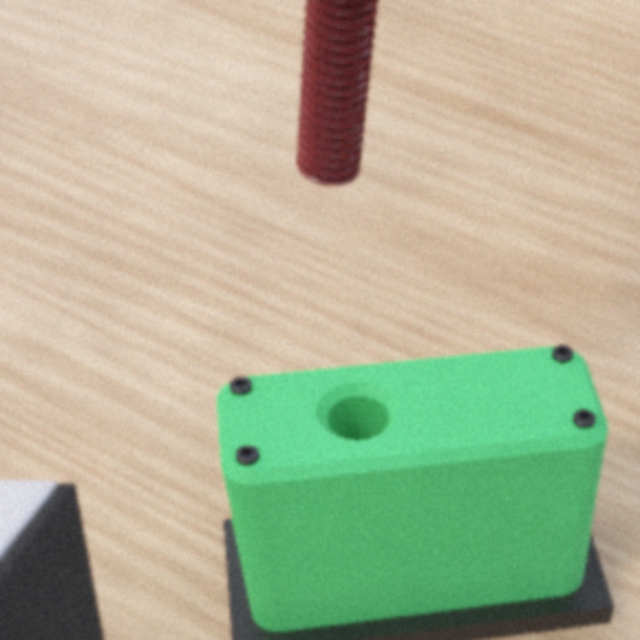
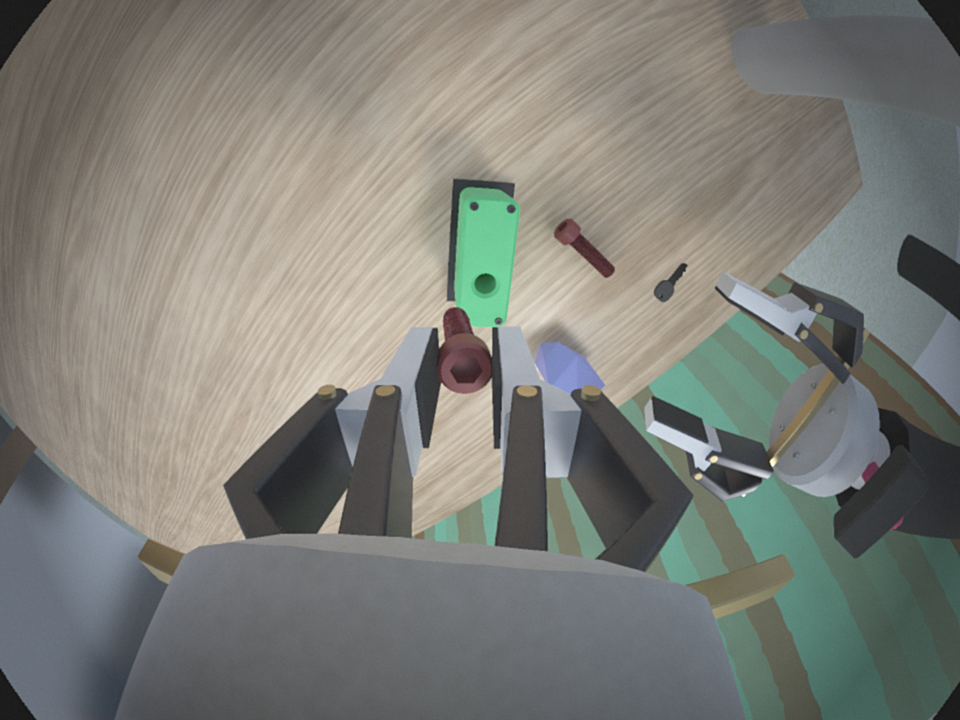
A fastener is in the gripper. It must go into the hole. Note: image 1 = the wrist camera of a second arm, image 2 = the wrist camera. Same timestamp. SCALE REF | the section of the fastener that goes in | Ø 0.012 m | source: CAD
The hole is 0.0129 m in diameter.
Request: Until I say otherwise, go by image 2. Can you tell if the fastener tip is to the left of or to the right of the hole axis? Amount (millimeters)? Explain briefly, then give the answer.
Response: Tip at [455, 318], hole at [485, 284]
Gap along the axis ≈ 42.5 mm
Pushed straight in, it lands at [453, 285]
Its miss has a component of 32.2 px to the left
Scale that way ≈ 1.77 px/mm
Offset = 32.2 / 1.77 = 18.2 mm
Answer: 18.2 mm left
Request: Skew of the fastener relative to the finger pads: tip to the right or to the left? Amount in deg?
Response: 8 degrees left
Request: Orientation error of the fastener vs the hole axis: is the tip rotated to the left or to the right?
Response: Left
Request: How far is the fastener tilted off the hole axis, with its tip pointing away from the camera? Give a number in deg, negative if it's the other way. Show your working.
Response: Tip at [455, 318]
50 mm back along its center line: [465, 366]
If it were straight, that would be at [460, 384]
The difference has a component of 16.0 px nearer to the camera
At about 2.44 px/mm, that's 16.0 / 2.44 = 6.6 mm
Its tail end leans asin(6.6 / 50) = 8° that way, so its tip points further from the camera
Answer: 8
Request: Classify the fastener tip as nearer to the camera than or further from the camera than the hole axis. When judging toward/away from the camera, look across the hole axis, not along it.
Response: Nearer
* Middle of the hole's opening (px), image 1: [357, 410]
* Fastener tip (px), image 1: [328, 168]
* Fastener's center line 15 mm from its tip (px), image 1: [334, 90]
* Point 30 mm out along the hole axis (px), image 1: [349, 289]
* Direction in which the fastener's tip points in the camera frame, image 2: [-0.14, -0.44, 0.88]
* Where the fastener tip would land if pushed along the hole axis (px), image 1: [342, 350]
